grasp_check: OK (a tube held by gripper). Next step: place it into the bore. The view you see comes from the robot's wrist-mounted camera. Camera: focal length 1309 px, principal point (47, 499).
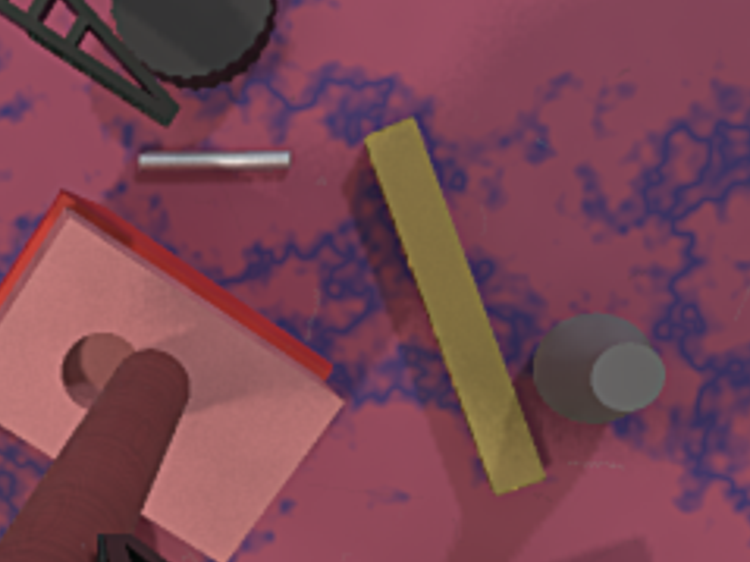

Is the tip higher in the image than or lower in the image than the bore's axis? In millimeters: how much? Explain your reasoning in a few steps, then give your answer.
Tip at (150, 387), bore at (101, 372)
Gap along the axis ≈ 2.9 mm
Pushed straight in, it lands at (149, 384)
Its miss has a component of 11.9 px down in the image
Scale that way ≈ 5.06 px/mm
Offset = 11.9 / 5.06 = 2.4 mm
=> 2.4 mm lower
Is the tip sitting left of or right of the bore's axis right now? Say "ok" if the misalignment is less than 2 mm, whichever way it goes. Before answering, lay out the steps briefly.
Tip at (150, 387), bore at (101, 372)
Gap along the axis ≈ 2.9 mm
Pushed straight in, it lands at (149, 384)
Its miss has a component of 48.1 px right
Scale that way ≈ 5.14 px/mm
Offset = 48.1 / 5.14 = 9.4 mm
=> right
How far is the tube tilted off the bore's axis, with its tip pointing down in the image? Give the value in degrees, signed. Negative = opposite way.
-2
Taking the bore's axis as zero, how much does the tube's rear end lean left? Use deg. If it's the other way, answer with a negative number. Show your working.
Tip at (150, 387)
50 mm back along its center line: (108, 465)
If it were straight, that would be at (179, 458)
The difference has a component of 69.8 px left
At about 6.38 px/mm, that's 69.8 / 6.38 = 10.9 mm
Its rear end leans asin(10.9 / 50) = 13° that way, so its tip points right
=> 13
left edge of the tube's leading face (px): (111, 385)
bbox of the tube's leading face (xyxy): [112, 349, 190, 425]
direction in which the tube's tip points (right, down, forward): [0.21, -0.32, 0.92]
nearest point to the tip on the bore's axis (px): (102, 375)
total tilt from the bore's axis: 13 degrees
